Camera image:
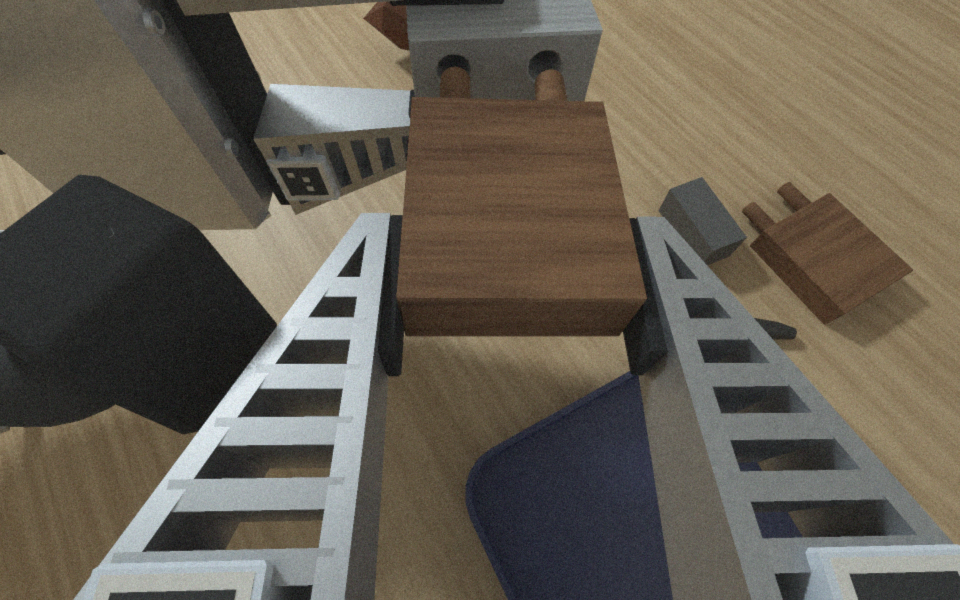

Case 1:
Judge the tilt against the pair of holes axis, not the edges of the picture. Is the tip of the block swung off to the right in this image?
Yes.

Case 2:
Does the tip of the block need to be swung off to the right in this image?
No.
